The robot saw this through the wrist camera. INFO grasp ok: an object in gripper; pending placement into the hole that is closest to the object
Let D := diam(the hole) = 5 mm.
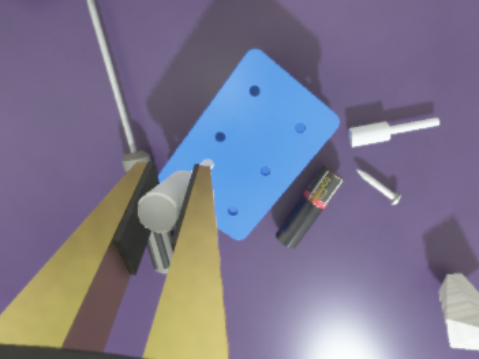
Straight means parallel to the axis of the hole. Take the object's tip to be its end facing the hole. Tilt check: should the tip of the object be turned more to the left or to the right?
left
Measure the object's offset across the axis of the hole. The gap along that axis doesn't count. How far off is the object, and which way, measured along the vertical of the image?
3.1 mm toward the bottom
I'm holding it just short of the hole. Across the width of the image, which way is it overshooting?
To the right.
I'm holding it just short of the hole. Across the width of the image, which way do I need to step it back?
To the left.
